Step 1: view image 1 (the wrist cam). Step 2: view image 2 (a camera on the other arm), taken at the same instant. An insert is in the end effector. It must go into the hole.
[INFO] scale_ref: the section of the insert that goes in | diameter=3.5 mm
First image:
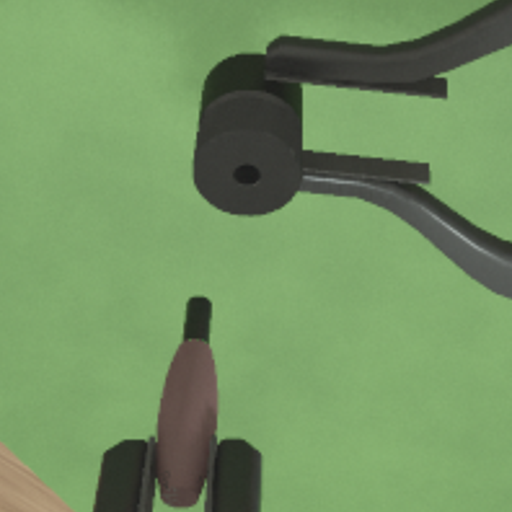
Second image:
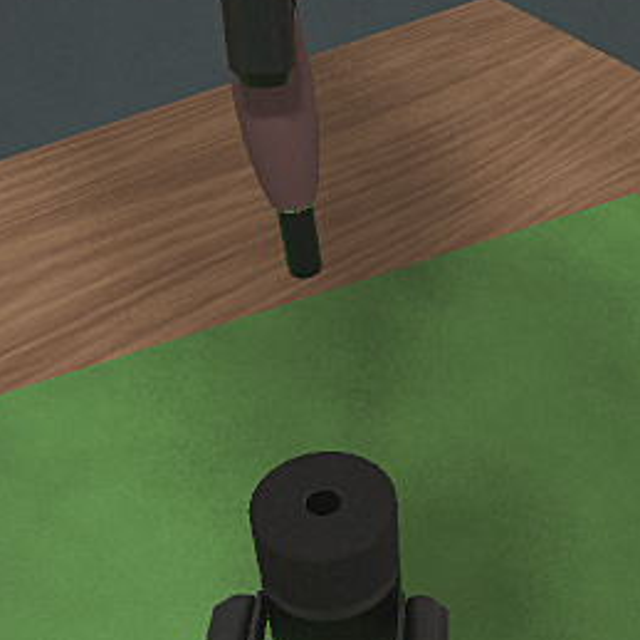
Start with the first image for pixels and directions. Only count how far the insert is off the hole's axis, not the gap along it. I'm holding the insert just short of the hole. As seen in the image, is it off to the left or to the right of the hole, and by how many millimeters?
To the left, 5.1 mm

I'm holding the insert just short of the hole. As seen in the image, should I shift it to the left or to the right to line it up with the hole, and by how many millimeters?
To the right, 5.1 mm

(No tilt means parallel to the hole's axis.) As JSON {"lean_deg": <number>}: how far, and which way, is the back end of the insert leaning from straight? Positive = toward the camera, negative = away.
{"lean_deg": -3}

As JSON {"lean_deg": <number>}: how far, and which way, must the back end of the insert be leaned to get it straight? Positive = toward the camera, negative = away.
{"lean_deg": 3}
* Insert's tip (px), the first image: (199, 304)
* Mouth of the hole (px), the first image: (247, 175)
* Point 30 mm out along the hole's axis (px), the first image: (237, 313)
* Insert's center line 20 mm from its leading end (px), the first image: (186, 425)
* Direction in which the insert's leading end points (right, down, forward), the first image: [0.02, -0.69, 0.73]
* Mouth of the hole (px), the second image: (323, 501)
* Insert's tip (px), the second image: (305, 269)
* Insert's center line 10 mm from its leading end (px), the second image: (290, 182)
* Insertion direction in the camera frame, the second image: [0.00, 0.76, 0.66]
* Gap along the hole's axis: 28.8 mm
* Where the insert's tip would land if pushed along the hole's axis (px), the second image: (328, 469)
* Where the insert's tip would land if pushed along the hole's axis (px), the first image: (213, 172)

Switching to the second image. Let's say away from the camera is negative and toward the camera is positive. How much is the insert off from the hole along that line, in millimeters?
-5.0 mm

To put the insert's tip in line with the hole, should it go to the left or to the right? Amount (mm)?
1.0 mm left
